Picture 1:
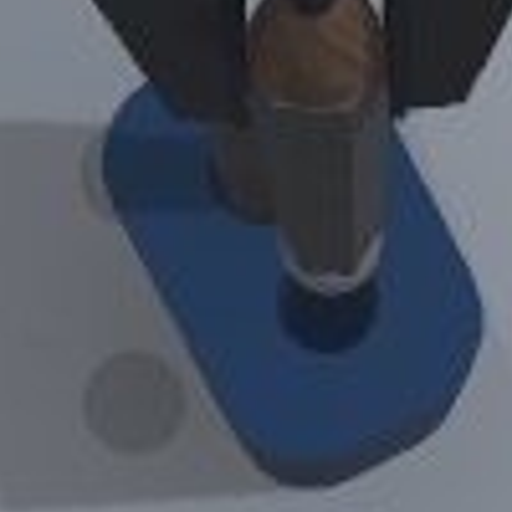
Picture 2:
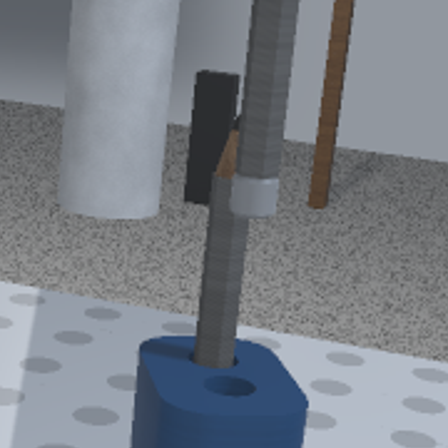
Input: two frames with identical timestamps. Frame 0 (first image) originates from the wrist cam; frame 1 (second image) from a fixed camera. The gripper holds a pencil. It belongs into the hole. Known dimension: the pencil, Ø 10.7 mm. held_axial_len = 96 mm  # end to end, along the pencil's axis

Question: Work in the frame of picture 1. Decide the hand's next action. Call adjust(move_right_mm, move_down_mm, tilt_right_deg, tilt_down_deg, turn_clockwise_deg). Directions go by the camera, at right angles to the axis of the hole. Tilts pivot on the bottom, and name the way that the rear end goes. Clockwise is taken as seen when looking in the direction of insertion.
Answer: adjust(-0.9, -0.7, 0, 0, 0)
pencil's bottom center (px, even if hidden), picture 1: (330, 245)
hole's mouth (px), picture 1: (326, 301)
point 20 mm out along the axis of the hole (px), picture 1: (325, 275)
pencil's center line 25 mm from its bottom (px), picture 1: (327, 199)
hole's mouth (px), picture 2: (229, 385)
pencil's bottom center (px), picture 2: (252, 214)
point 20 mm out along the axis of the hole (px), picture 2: (238, 308)
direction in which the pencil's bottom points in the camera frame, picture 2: [-0.08, 0.95, 0.31]
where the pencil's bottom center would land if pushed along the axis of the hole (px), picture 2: (231, 387)
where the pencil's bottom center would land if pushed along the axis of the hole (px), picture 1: (333, 307)
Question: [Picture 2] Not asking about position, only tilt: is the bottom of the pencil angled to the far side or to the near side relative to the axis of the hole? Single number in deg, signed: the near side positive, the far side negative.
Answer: 0
